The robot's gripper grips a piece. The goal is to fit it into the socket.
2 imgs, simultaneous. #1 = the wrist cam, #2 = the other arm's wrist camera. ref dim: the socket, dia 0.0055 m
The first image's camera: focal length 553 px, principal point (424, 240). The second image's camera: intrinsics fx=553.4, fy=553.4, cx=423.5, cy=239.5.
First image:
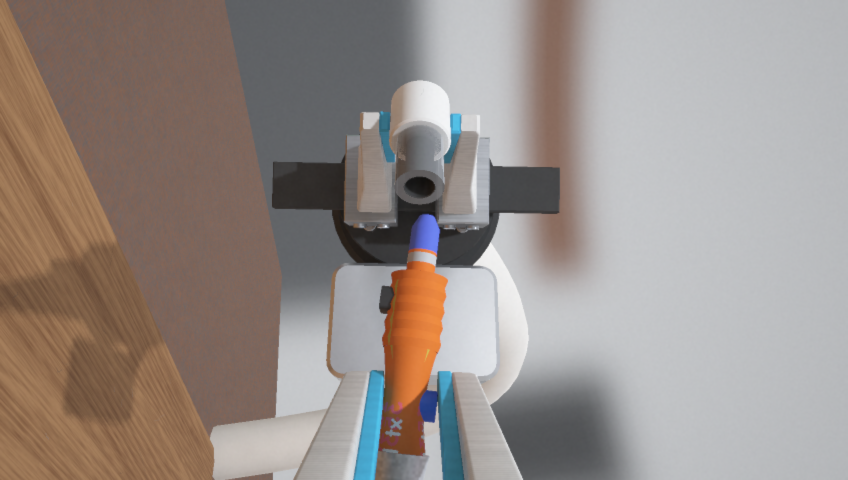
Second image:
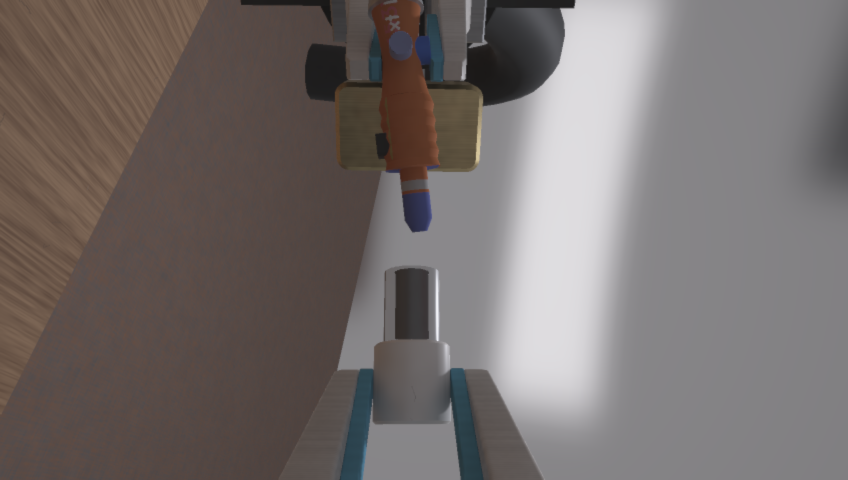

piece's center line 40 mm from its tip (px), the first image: (396, 461)
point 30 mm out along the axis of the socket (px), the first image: (418, 332)
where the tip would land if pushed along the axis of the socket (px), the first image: (427, 185)
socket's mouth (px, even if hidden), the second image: (411, 272)
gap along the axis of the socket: 7.6 mm
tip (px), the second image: (419, 231)

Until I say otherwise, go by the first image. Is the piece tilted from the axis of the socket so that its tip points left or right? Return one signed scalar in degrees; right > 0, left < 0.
6.7
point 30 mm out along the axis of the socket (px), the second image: (412, 117)

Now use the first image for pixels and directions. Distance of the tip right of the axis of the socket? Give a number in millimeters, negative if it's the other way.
1.4

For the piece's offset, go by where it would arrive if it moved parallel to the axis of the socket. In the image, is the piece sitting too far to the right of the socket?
Yes
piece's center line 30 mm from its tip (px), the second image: (401, 60)
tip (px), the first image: (427, 217)
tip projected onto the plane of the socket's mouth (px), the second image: (419, 273)

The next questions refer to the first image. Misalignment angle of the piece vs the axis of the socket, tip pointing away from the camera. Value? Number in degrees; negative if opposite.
-18.9

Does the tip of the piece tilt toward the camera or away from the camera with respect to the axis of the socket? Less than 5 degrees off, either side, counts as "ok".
toward
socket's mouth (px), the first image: (419, 187)

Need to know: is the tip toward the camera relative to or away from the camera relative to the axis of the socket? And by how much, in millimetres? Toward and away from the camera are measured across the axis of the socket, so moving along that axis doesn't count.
toward, 0.6 mm

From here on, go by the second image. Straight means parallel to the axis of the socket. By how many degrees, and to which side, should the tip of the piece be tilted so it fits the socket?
6.1° to the left

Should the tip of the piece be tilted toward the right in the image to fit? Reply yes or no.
no
